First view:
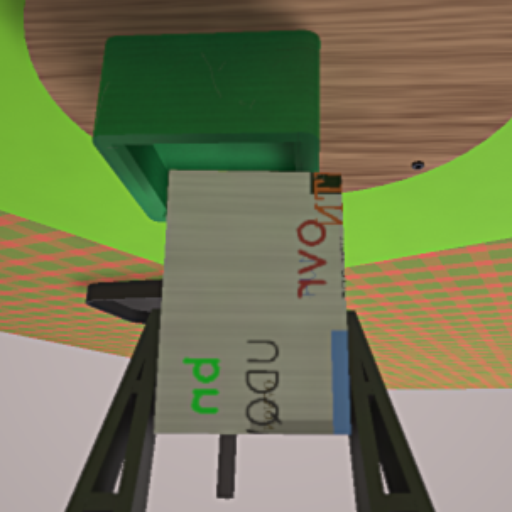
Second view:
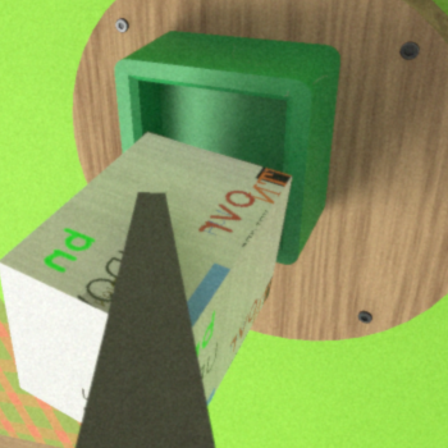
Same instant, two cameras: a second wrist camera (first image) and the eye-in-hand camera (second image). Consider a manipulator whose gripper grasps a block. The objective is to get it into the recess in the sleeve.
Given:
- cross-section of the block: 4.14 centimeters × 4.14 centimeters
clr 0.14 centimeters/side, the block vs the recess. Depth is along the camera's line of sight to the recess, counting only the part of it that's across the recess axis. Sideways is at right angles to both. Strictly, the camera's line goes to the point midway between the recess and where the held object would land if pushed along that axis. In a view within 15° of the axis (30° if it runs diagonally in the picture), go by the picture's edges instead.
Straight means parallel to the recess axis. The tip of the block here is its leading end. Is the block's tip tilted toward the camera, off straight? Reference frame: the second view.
Yes.
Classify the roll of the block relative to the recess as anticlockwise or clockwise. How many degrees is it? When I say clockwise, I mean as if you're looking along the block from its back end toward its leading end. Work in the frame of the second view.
6° clockwise
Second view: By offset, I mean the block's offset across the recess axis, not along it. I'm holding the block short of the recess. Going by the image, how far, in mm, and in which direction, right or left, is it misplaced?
10.4 mm, right
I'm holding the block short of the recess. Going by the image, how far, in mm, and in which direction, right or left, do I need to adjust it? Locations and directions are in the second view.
10.4 mm, left
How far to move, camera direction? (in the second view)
6.4 mm toward the camera.
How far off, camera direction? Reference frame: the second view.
6.4 mm too far from the camera.
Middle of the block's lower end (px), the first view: [255, 205]
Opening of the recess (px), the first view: [220, 185]
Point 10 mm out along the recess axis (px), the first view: [218, 217]
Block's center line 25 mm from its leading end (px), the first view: [254, 293]
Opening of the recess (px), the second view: [205, 163]
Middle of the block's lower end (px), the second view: [209, 214]
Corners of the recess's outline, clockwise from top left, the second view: [134, 82], [284, 103], [276, 244], [144, 209]
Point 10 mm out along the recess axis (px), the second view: [190, 179]
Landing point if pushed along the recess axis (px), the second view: [221, 199]
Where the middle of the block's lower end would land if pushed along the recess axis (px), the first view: [256, 177]
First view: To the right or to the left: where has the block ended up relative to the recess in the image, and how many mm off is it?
To the right, 10.2 mm
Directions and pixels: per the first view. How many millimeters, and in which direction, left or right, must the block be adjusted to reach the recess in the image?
10.2 mm, left
